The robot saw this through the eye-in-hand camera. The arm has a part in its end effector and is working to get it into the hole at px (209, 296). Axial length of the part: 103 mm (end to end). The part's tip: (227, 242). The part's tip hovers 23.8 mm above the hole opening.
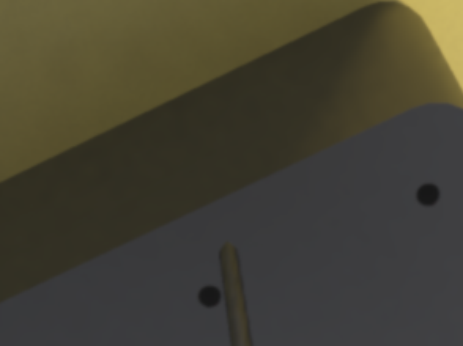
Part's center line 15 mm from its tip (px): (235, 299)
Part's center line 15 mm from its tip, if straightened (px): (235, 296)
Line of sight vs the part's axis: 23 deg
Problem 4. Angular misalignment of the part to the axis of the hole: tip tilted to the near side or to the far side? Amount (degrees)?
Near side, 1 deg
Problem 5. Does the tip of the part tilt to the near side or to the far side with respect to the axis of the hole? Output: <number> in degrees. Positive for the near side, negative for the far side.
1
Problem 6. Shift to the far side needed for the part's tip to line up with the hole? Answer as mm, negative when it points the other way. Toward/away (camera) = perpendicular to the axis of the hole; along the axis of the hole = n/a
16
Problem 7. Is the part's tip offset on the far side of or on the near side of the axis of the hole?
Near side
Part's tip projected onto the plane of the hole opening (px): (215, 170)
